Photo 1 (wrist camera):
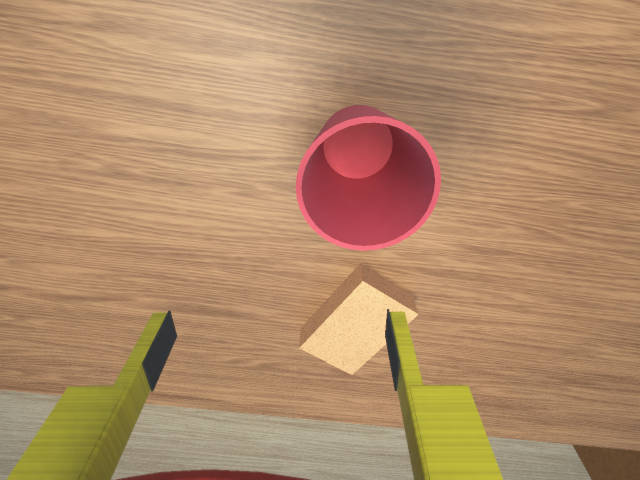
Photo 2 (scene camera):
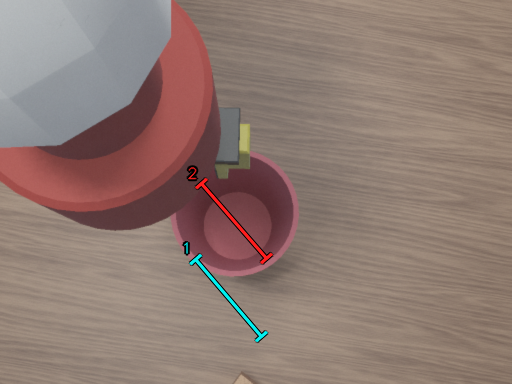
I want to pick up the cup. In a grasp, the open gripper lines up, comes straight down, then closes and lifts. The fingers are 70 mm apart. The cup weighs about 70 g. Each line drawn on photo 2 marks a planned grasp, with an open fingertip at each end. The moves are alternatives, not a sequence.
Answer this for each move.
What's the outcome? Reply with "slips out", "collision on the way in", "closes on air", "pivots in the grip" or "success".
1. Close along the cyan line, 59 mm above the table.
collision on the way in
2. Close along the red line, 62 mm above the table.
collision on the way in
